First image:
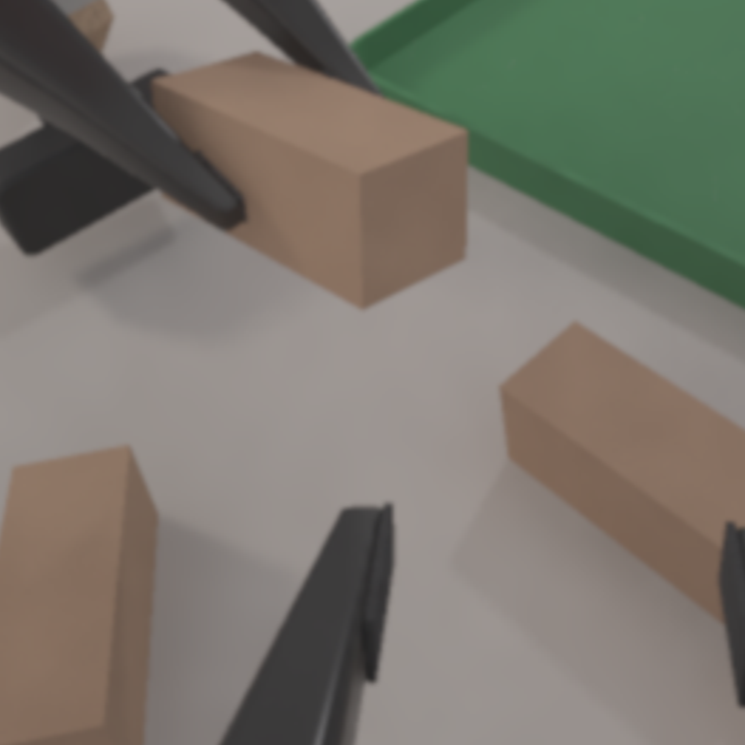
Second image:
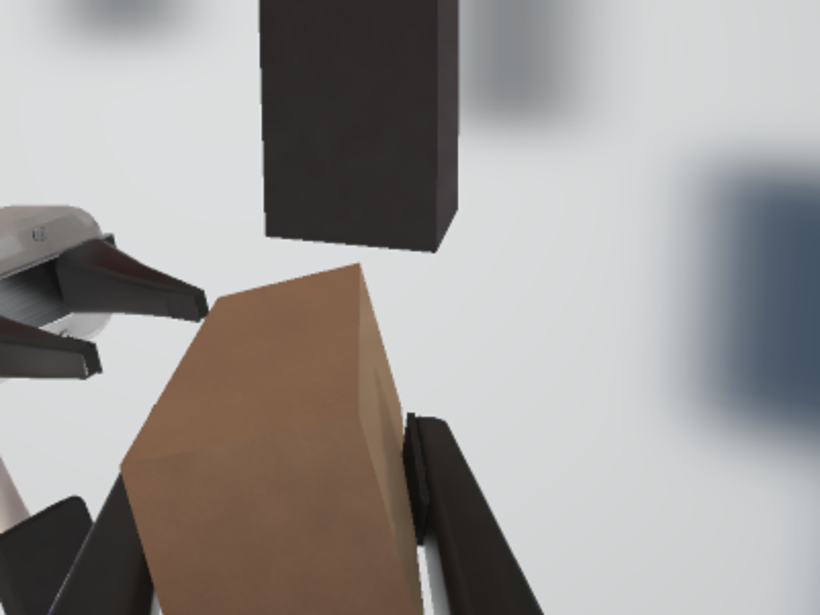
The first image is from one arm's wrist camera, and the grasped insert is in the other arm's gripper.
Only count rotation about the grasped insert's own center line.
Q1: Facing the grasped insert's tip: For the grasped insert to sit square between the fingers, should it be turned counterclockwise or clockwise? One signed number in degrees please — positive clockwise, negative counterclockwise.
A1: -18
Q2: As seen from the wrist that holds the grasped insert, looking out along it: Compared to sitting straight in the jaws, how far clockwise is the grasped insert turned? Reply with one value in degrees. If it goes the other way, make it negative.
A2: -18
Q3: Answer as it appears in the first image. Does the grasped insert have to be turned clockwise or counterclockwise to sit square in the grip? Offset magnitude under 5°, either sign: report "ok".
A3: counterclockwise
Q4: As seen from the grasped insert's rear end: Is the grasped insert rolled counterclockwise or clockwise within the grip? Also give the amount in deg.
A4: 18° counterclockwise
